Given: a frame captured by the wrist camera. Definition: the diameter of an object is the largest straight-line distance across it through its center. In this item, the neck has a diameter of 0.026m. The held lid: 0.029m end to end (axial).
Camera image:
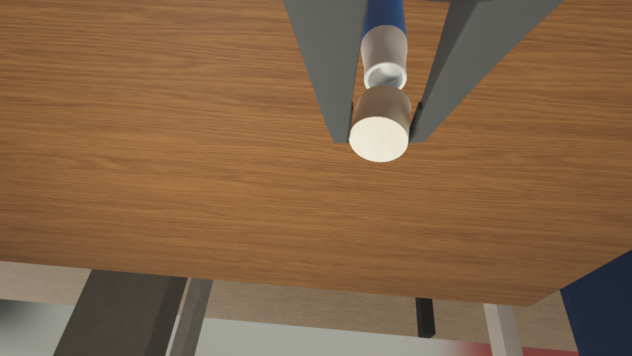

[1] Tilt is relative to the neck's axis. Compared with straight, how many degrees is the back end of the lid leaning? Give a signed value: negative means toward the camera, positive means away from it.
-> -9°
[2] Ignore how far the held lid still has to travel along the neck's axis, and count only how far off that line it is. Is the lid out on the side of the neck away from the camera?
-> No
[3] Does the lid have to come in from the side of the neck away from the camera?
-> No
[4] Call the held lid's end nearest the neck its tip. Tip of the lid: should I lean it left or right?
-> Left.
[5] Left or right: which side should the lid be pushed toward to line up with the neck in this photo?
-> right
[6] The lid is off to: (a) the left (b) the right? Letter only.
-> a
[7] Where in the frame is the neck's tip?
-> [385, 80]
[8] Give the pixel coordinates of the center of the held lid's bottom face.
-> [383, 107]
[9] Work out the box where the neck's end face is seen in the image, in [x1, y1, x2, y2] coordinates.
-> [364, 63, 405, 95]
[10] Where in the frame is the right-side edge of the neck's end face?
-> [406, 78]
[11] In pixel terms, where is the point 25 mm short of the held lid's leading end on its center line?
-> [378, 136]
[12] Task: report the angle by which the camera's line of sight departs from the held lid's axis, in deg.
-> 36°
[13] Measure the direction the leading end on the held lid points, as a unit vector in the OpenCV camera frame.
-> [0.23, -0.72, 0.66]
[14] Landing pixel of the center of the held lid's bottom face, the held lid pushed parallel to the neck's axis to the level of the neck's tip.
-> [382, 75]
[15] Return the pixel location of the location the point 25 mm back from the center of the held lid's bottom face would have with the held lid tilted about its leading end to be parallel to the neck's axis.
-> [384, 141]
